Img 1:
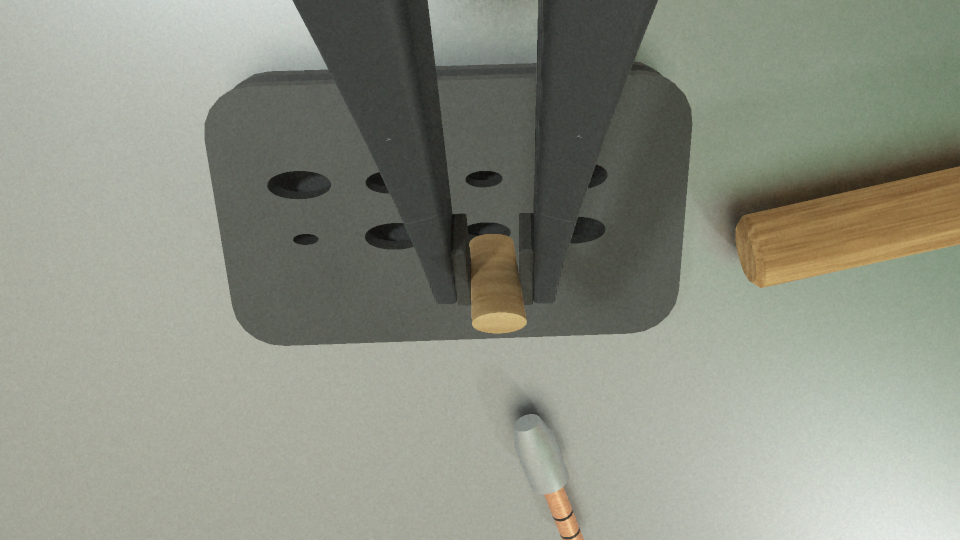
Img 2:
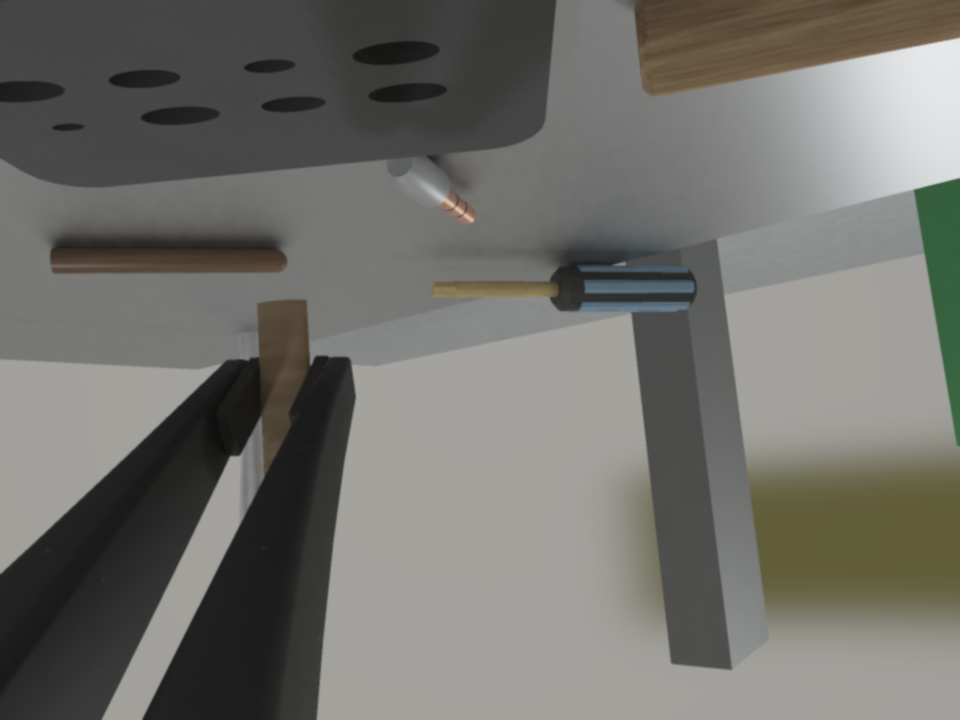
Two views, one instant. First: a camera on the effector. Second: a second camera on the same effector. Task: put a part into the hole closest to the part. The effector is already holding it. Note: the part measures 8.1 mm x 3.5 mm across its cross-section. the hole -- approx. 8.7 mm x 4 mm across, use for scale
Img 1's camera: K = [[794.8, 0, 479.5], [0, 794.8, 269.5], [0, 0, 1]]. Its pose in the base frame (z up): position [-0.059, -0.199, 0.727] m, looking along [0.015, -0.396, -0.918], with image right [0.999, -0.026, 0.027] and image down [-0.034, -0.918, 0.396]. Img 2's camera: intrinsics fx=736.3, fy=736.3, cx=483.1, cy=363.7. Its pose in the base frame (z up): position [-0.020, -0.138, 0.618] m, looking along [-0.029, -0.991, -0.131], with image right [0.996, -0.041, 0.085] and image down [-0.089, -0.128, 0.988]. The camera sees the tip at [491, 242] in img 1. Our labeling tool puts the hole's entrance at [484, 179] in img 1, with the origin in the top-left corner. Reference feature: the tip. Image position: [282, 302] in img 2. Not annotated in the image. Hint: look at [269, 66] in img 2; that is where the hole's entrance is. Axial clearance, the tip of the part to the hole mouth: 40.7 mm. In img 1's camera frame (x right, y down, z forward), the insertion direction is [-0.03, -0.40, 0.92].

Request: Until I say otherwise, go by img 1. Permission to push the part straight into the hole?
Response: Yes. It's lined up and straight, so push it straight in.
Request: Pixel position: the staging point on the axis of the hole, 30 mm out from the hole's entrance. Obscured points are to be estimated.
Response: [488, 223]
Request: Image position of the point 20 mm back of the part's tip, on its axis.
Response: [495, 287]
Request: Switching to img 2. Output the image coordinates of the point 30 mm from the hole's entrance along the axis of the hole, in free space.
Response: [278, 238]
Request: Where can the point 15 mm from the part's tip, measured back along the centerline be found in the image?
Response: [286, 395]
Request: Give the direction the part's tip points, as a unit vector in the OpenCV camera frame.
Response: [-0.08, -0.99, 0.13]
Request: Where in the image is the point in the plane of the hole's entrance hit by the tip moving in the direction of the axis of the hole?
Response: [270, 66]
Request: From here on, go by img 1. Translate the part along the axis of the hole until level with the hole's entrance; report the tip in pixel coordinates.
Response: [484, 178]
